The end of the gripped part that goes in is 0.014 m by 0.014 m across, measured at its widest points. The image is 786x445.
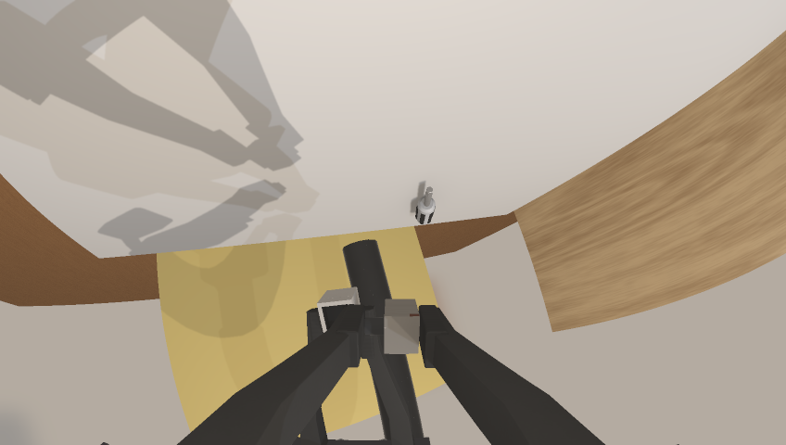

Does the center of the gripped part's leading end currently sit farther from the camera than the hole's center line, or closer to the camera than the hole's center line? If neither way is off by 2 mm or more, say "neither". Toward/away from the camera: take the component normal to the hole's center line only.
closer

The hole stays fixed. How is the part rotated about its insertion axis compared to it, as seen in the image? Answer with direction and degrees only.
clockwise 9.4 degrees

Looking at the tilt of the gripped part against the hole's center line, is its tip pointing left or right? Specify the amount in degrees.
0.0°

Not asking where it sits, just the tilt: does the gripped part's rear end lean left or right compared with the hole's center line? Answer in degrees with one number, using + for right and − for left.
0.0

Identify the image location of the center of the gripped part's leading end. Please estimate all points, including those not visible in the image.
(399, 311)

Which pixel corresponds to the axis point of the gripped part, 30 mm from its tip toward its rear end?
(401, 334)

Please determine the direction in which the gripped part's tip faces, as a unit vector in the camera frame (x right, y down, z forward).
[0.00, -0.03, 1.00]

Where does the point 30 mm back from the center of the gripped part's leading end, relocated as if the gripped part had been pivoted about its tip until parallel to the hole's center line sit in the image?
(401, 334)

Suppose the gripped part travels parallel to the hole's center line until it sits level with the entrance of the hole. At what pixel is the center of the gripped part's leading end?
(399, 304)
